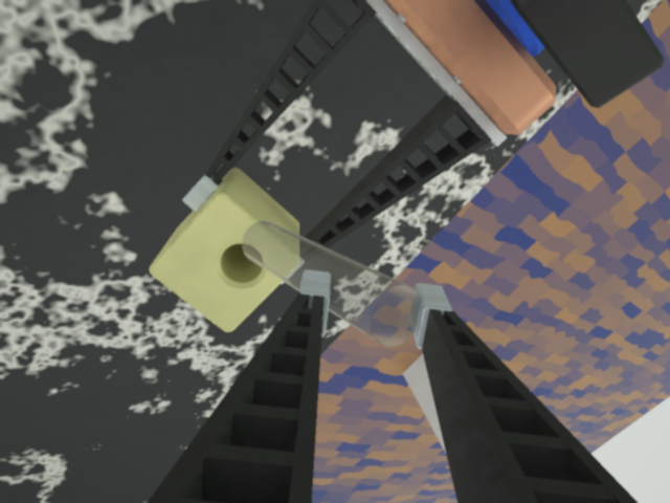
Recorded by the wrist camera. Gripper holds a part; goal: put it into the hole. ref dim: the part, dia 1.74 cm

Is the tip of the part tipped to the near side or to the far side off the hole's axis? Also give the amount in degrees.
11° to the far side
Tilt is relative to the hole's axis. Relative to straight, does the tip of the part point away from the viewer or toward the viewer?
away
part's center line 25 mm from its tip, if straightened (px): (256, 263)
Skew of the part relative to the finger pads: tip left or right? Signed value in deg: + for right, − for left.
-31
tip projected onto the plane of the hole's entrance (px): (264, 228)
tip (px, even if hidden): (261, 241)
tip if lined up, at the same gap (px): (237, 280)
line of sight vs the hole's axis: 22°
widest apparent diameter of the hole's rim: 43 px
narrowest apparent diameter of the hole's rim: 39 px
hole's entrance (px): (241, 265)
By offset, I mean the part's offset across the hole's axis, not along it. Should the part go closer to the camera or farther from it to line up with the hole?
Farther
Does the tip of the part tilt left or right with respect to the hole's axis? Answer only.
left
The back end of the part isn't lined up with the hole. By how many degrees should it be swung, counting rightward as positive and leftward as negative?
-25°
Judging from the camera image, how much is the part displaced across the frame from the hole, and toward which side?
5.8 mm toward the right
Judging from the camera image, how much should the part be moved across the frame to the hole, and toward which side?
5.8 mm toward the left
